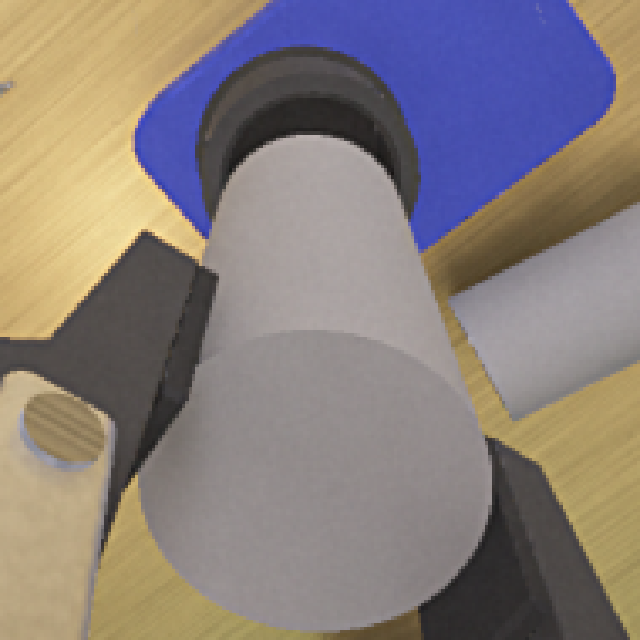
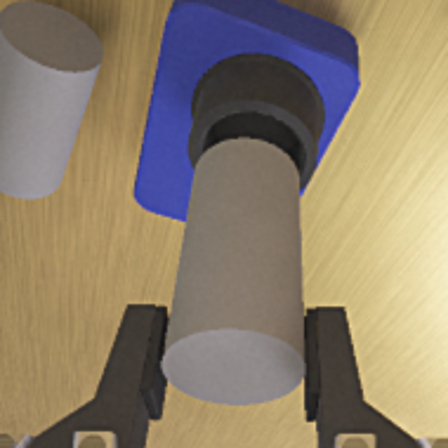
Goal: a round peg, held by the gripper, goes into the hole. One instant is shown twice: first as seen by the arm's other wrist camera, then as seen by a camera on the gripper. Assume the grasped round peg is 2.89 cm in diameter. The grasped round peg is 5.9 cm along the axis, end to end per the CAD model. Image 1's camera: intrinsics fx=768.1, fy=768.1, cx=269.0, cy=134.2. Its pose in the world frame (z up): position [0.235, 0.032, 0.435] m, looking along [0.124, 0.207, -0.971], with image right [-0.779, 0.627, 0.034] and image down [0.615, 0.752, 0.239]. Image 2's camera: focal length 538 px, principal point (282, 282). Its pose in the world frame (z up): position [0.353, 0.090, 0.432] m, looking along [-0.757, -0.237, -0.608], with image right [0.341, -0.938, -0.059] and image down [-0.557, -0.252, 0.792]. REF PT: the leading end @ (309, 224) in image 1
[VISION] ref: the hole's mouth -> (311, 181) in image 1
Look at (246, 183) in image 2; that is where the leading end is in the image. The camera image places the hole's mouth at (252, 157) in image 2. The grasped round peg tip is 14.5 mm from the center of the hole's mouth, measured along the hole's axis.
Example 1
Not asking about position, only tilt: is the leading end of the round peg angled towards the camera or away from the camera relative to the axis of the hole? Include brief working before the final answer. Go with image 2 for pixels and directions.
If it were straight, the round peg would be seen about 43° from end-on
It's seen about 39° from end-on
Its back end leans 43 - 39 = 4° towards the camera, so its leading end points away from the camera
=> Away
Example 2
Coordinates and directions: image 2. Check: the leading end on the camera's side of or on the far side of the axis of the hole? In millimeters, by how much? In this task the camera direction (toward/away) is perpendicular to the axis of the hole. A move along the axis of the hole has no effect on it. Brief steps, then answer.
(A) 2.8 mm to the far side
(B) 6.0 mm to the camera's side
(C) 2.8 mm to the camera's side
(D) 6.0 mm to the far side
Image 2: leading end at (246, 183), hole at (252, 157)
Image 1: leading end at (309, 224), hole at (311, 181)
Let g be the gap along the axis, d the offset away from image 2's camera, and s the offset to the right in image 2
s ≈ -0.5 mm
In image 2 it looks 7.1 mm out along the axis: 0.64 g + 0.77 d = 7.1
In image 1 it looks 6.3 mm out along the axis: 0.31 g - 0.52 d - 0.79 s = 6.3
Solving: g = 14.4 mm, d = -2.8 mm
=> C
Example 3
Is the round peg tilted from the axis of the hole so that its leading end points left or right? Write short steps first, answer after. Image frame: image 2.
Leading end at (246, 183)
50 mm back along its center line: (236, 333)
If it were straight, that would be at (223, 340)
The difference has a component of 11.8 px right
At about 4.68 px/mm, that's 11.8 / 4.68 = 2.5 mm
Its back end leans asin(2.5 / 50) = 3° that way, so its leading end points left
=> Left
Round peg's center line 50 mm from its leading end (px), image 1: (312, 420)
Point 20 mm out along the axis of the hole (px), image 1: (322, 221)
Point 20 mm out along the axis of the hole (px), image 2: (245, 205)
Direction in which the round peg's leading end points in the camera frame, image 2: [0.00, -0.76, 0.65]
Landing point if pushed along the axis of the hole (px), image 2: (251, 149)
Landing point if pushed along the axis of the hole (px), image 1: (302, 194)
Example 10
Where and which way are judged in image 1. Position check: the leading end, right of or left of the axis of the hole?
Left
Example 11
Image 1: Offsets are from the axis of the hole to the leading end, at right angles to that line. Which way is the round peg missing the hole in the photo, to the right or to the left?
It's missing it to the left.
